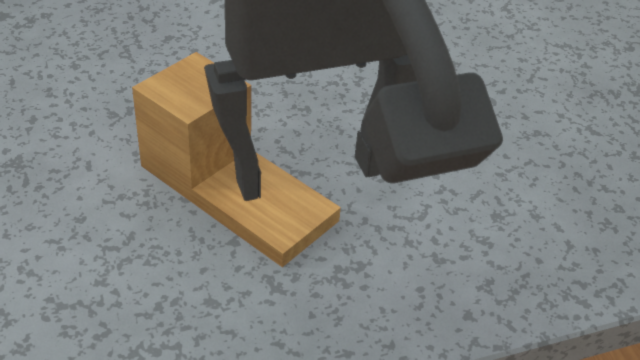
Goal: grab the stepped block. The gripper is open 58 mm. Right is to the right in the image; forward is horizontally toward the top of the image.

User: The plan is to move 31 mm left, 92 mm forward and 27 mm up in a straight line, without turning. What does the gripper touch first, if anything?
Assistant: Nothing
